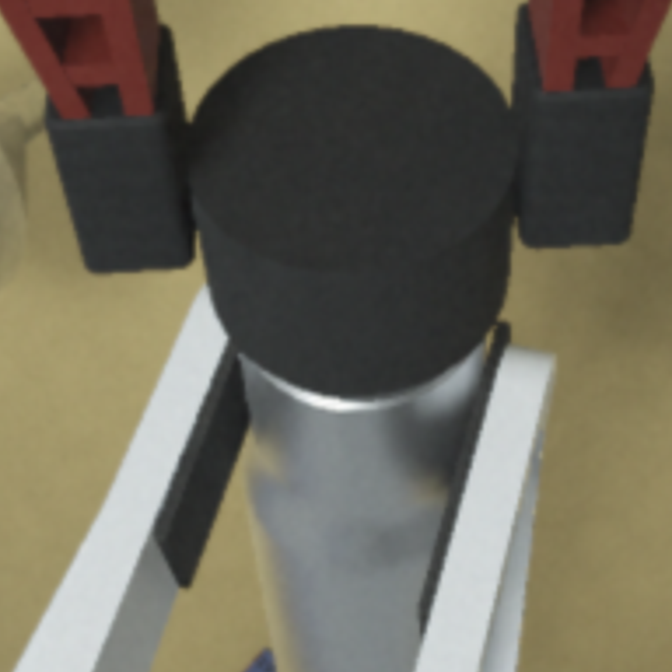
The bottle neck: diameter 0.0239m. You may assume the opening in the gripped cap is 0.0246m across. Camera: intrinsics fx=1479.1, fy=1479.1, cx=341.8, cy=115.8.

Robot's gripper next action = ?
It's lined up and straight, so push it straight on.
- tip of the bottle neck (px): (359, 297)
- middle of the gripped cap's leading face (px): (358, 267)
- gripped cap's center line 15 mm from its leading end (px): (352, 159)
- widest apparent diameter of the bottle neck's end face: 244 px
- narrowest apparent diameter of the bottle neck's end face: 198 px
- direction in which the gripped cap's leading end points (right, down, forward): [0.04, 0.68, 0.73]
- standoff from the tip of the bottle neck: 4.5 mm
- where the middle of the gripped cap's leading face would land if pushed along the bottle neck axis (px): (359, 297)
